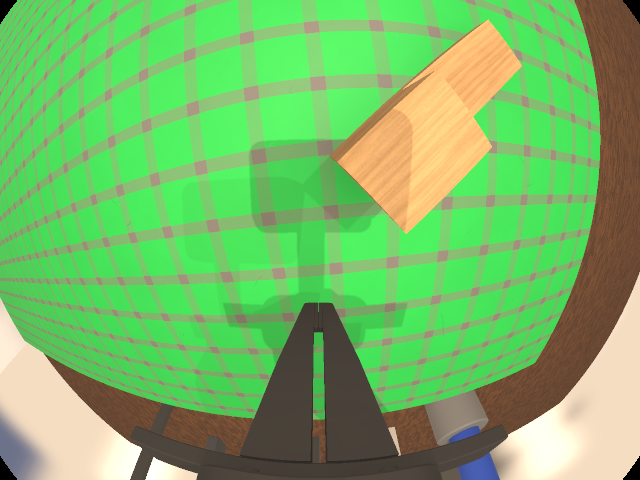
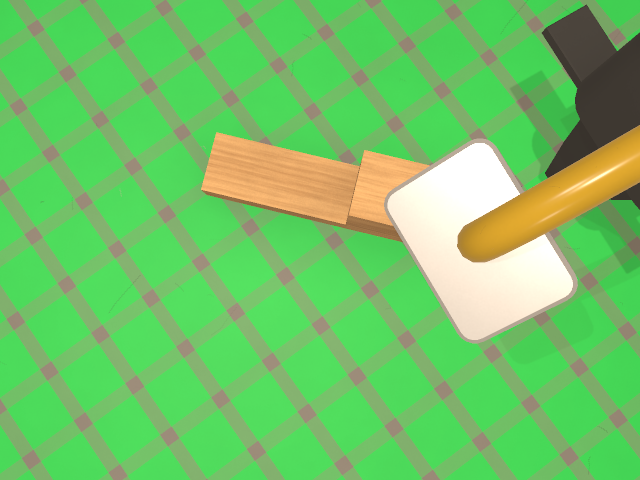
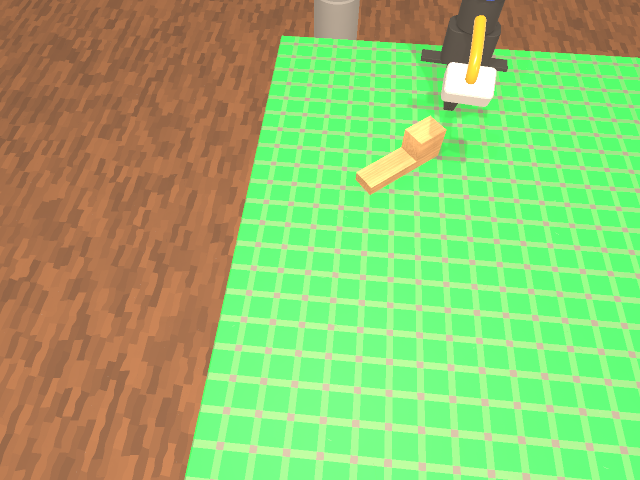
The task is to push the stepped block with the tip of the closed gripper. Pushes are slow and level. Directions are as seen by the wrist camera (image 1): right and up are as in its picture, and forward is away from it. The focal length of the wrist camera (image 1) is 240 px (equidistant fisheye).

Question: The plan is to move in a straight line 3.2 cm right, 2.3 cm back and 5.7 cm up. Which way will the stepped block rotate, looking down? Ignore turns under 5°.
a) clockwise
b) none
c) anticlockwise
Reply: b

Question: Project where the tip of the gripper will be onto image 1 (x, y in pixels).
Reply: [387, 192]

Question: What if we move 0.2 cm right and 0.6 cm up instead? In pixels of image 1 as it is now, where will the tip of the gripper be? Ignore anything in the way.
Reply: [322, 295]

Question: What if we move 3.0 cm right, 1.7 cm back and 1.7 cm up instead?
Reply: [381, 278]
